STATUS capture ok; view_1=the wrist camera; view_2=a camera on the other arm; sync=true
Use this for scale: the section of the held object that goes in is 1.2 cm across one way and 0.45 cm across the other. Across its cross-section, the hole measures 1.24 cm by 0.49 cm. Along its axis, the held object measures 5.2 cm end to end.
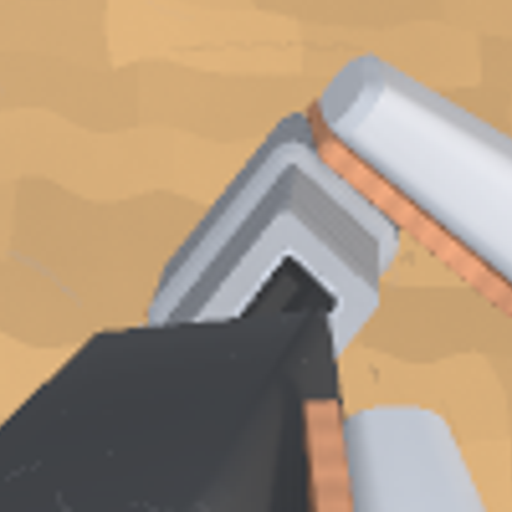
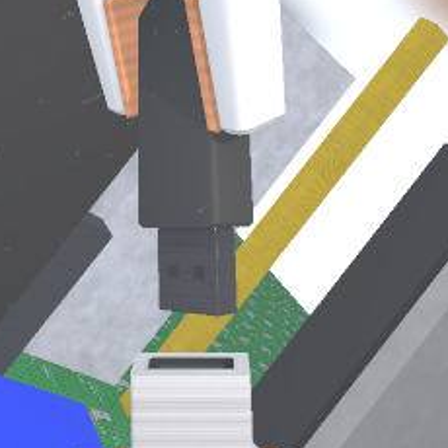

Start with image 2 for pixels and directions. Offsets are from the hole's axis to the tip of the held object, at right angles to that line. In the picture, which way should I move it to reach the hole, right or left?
left
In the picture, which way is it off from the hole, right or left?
right
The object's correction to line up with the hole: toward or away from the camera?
Toward
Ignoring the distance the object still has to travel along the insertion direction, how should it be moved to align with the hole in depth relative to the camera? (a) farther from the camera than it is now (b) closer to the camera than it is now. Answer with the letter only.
b
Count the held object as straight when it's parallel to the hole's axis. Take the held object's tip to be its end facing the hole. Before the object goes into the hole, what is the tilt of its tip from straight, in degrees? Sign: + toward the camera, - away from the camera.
+8.2°
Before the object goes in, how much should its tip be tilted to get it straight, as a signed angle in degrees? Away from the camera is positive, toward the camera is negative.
+8.2°
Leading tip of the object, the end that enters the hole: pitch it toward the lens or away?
Away
